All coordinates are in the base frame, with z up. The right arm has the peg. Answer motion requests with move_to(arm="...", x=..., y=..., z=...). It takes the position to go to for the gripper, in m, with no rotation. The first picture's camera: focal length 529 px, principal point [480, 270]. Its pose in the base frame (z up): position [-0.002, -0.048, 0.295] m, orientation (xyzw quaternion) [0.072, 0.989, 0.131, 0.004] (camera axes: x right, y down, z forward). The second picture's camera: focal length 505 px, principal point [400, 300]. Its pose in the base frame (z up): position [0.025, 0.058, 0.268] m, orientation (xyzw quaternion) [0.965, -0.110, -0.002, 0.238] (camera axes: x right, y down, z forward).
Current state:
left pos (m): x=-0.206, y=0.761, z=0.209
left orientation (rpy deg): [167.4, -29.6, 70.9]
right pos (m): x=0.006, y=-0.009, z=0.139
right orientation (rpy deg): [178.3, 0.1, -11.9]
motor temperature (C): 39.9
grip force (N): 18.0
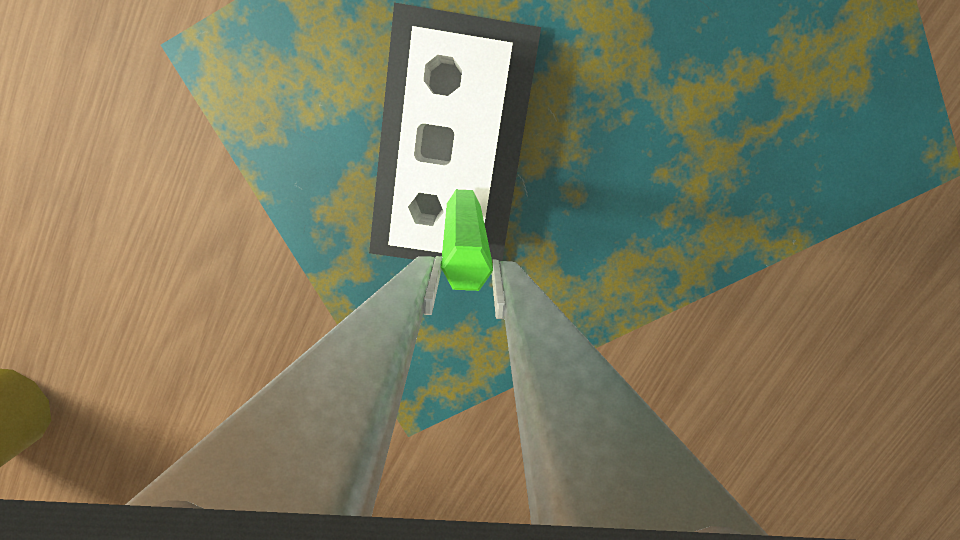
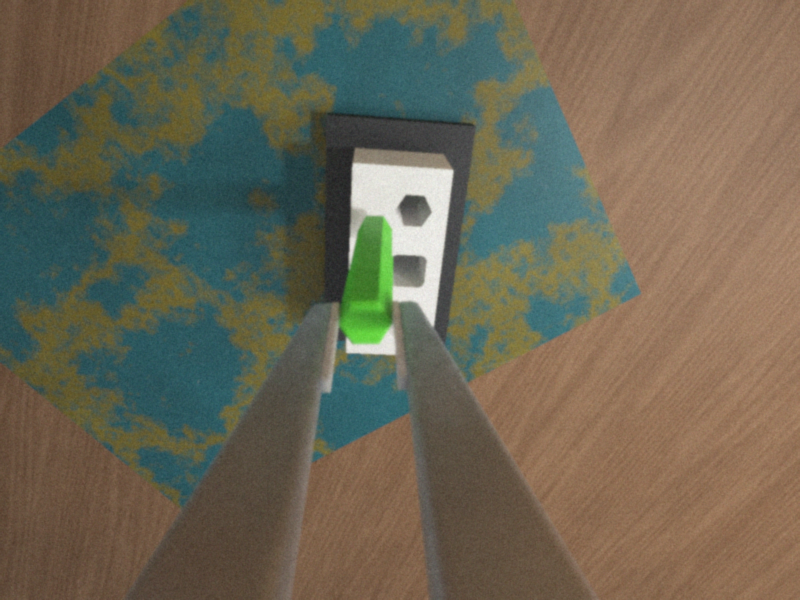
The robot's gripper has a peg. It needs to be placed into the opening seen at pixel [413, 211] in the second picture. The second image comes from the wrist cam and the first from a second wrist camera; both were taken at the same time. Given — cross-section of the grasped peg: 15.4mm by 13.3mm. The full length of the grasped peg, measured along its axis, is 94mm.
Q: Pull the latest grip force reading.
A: 18.0 N
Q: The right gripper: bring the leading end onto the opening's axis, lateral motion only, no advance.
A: move_to(arm="right", x=0.024, y=-0.008, z=0.139)
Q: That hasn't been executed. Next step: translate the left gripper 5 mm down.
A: move_to(arm="left", x=-0.206, y=0.761, z=0.204)
